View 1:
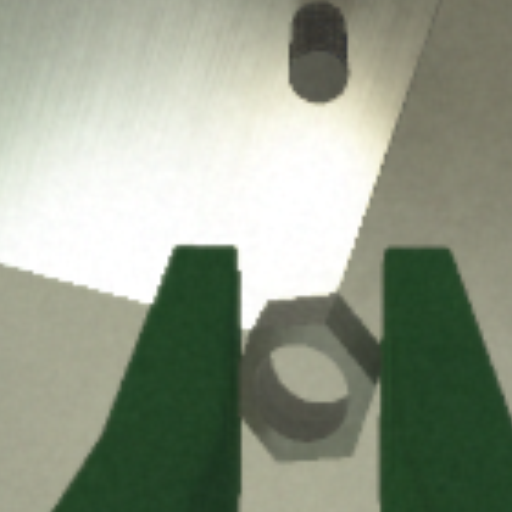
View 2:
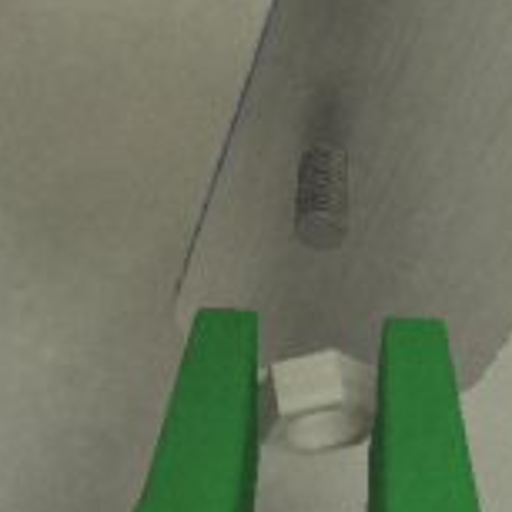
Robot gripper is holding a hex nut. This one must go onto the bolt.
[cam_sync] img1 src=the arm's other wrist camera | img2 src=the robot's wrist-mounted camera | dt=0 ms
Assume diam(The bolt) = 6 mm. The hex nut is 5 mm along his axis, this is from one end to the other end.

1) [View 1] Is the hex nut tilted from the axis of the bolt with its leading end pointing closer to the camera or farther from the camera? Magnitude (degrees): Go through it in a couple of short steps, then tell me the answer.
Leading end at (316, 357)
10 mm back along its center line: (284, 432)
If it were straight, that would be at (315, 459)
The difference has a component of 22.8 px closer to the camera
At about 12.76 px/mm, that's 22.8 / 12.76 = 1.8 mm
Its back end leans asin(1.8 / 10) = 10° that way, so its leading end points farther from the camera
Final answer: Farther, 10°
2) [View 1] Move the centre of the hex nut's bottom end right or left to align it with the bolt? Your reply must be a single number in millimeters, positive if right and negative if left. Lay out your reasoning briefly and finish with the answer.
Leading end at (316, 357), bolt at (318, 77)
Gap along the axis ≈ 28.0 mm
Pushed straight on, it lands at (316, 161)
Its miss has a component of 2.0 px left
Scale that way ≈ 10.34 px/mm
Offset = 2.0 / 10.34 = 0.2 mm
Final answer: 0.2
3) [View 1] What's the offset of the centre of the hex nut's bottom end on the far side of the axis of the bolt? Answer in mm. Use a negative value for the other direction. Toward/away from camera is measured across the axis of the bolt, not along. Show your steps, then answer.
View 1: leading end at (316, 357), bolt at (318, 77)
View 2: leading end at (313, 379), bolt at (320, 232)
Let g be the gap along the axis, d the offset away from view 1's camera, and s the offset to the right in view 1
s ≈ -0.2 mm
In view 1 it looks 20.4 mm out along the axis: 0.44 g + 0.9 d = 20.4
In view 2 it looks 12.9 mm out along the axis: 0.69 g - 0.72 d + 0.01 s = 12.9
Solving: g = 28.0 mm, d = 9.0 mm
Final answer: 9.0
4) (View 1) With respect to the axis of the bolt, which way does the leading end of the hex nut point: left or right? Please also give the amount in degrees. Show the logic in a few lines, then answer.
Leading end at (316, 357)
10 mm back along its center line: (284, 432)
If it were straight, that would be at (315, 459)
The difference has a component of 31.6 px left
At about 14.98 px/mm, that's 31.6 / 14.98 = 2.1 mm
Its back end leans asin(2.1 / 10) = 12° that way, so its leading end points right
Final answer: Right, 12°
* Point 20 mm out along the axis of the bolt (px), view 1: (318, 191)
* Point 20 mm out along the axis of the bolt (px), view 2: (312, 372)
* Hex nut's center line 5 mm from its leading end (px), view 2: (322, 429)
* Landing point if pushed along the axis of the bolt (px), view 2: (324, 171)
